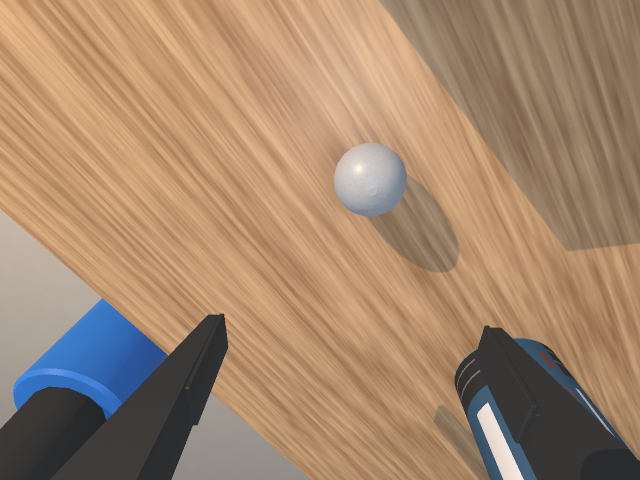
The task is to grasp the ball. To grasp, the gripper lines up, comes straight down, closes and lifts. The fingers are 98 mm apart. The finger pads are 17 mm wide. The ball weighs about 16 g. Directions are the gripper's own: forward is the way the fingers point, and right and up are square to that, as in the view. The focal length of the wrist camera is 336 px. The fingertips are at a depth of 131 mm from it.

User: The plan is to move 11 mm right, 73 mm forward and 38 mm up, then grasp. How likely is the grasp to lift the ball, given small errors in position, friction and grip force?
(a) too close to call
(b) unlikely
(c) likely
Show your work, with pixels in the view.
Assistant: Open fingertips: (278, 183) and (463, 189)
Their height above the table: 15 mm
Way in: clear.
The fingers overlap it by 22 mm from their tips.
Width at the pads: 36 mm
Once gripped, the pads press on it head-on.
Weight: about 16 g
Center of mass: (369, 180), 5 mm horizontally from the middle of where it's gripped
The pads can hold that.
Answer: c
